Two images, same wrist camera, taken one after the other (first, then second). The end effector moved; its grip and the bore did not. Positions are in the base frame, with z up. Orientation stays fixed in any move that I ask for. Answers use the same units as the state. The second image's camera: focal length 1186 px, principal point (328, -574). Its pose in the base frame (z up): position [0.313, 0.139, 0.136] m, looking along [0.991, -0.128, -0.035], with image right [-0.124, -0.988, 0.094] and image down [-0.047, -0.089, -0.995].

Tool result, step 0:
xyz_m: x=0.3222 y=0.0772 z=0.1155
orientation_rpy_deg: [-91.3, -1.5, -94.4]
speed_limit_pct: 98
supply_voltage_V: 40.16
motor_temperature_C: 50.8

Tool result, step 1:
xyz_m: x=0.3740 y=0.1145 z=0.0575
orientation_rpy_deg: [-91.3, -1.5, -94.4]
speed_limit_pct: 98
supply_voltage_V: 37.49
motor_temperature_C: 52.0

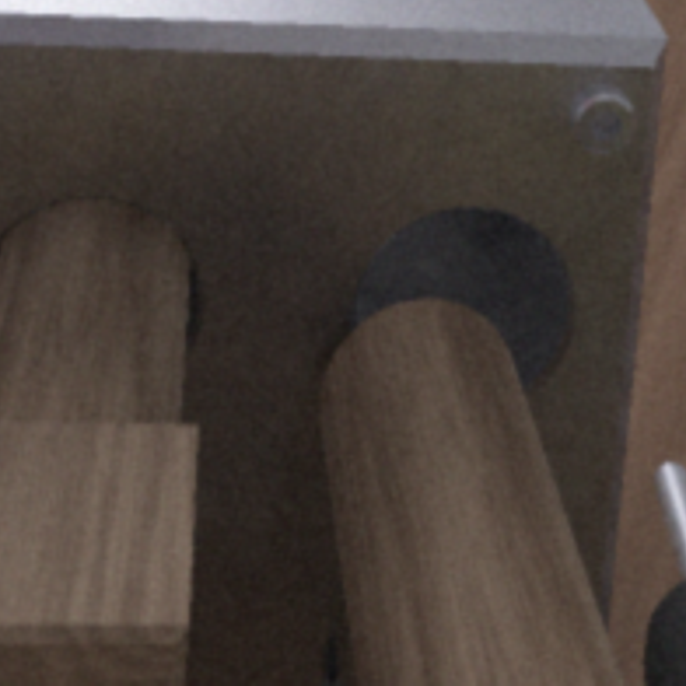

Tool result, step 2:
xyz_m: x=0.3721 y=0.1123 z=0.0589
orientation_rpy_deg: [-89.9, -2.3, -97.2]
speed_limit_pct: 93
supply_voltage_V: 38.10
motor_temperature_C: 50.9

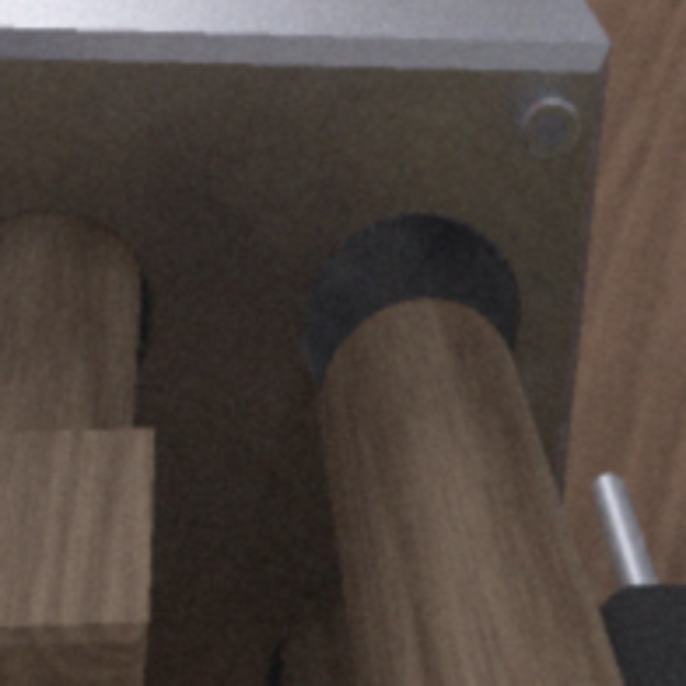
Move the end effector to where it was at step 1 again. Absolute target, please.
x=0.3740 y=0.1145 z=0.0575
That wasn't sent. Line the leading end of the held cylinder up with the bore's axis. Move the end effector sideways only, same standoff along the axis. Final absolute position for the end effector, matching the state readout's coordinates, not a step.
x=0.3721 y=0.1122 z=0.0613
